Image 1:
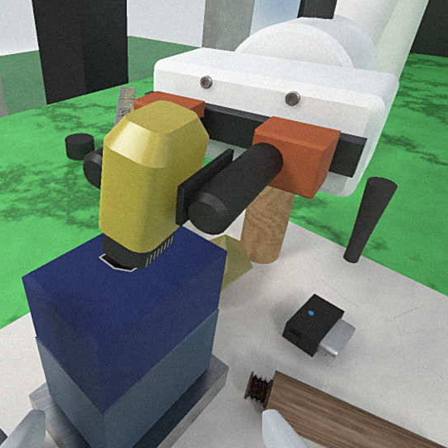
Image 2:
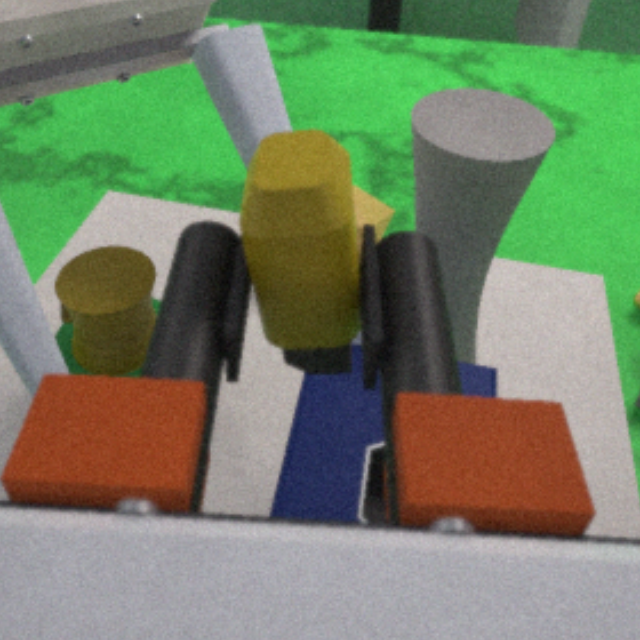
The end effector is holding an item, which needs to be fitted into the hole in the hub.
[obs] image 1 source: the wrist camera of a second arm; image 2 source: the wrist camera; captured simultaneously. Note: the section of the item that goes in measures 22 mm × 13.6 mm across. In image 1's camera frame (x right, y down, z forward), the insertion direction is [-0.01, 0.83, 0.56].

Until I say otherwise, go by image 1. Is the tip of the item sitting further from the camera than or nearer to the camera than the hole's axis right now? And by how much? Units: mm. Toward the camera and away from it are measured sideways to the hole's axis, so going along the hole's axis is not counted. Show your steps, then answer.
Image 1: tip at (141, 245), hole at (133, 252)
Image 2: tip at (319, 333), hole at (399, 488)
Let g be the gap along the axis, d the offset away from image 1's camera, and s the offset to the right in image 1
s ≈ 3.0 mm
In image 1 it looks 2.4 mm out along the axis: 0.76 g + 0.65 d - 0.01 s = 2.4
In image 2 it looks 24.6 mm out along the axis: 0.52 g - 0.5 d - 0.69 s = 24.6
Solving: g = 25.8 mm, d = -26.5 mm
Answer: nearer, 26.5 mm

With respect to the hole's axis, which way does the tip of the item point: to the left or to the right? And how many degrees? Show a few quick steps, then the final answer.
Tip at (141, 245)
30 mm back along its center line: (154, 165)
If it were straight, that would be at (141, 159)
The difference has a component of 13.0 px to the right
At about 3.71 px/mm, that's 13.0 / 3.71 = 3.5 mm
Its top leans asin(3.5 / 30) = 7° that way, so its tip points to the left
Answer: left, 7°

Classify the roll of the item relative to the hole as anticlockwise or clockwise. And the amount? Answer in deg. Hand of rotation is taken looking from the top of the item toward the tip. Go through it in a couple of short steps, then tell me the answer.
Across its tip, its midline runs from (124, 234) to (158, 255)
Matched to the hole, that would run from (127, 233) to (156, 257)
So it's rolled about 9° anticlockwise
Answer: anticlockwise, 9°

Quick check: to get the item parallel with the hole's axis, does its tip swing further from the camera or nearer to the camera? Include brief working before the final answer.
If it were straight, the item would be seen about 51° from end-on
It's seen about 46° from end-on
Its top leans 51 - 46 = 5° nearer to the camera, so its tip points further from the camera
Answer: nearer
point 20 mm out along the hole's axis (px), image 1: (132, 213)
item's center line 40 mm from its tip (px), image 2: (295, 178)
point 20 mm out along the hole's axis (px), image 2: (412, 433)
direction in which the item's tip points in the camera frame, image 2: [0.12, 0.78, 0.62]
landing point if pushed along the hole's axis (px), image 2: (313, 408)
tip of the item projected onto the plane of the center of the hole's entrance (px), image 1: (141, 301)

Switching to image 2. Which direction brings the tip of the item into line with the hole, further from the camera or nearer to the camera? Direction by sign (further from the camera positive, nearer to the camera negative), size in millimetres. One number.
-16.0
